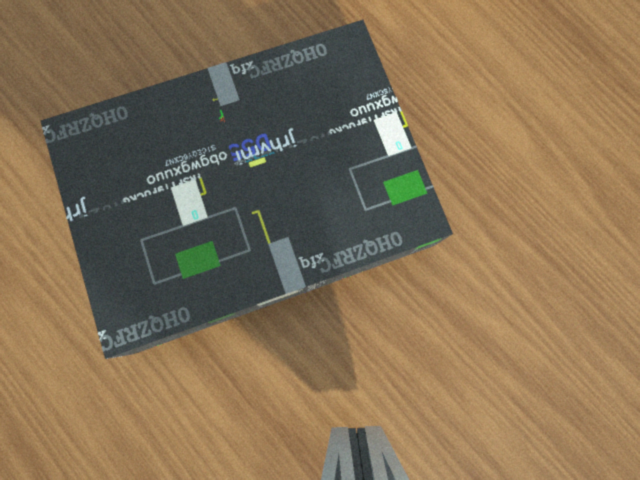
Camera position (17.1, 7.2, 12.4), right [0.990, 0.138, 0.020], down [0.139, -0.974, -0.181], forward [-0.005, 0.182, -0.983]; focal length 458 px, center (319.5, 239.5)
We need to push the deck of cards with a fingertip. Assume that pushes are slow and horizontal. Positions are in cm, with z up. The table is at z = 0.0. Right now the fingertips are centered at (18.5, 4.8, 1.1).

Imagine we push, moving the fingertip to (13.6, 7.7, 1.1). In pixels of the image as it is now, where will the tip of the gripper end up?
(173, 282)

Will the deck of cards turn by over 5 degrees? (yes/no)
yes

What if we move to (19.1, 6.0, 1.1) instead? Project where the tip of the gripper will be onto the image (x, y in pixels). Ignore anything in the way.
(385, 387)
